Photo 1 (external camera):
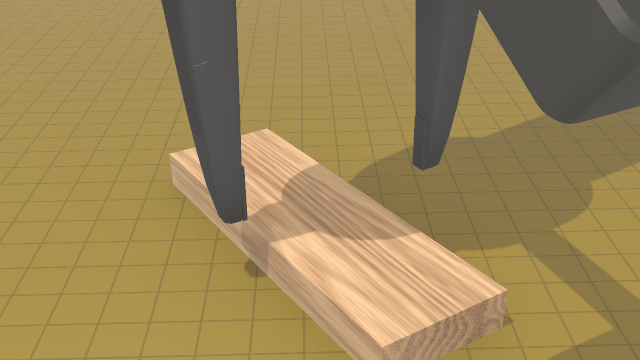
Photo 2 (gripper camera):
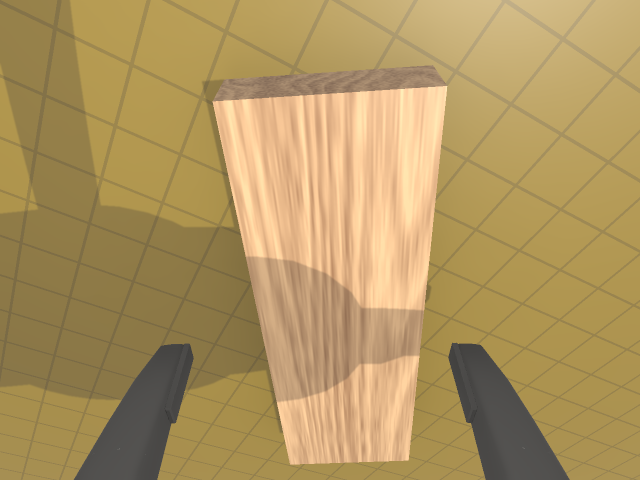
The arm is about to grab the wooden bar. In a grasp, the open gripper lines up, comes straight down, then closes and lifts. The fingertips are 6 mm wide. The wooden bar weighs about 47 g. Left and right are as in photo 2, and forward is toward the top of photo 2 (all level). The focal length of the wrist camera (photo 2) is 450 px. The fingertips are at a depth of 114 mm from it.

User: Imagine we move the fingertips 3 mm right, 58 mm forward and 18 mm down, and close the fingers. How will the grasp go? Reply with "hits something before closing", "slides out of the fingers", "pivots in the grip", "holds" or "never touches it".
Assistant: holds
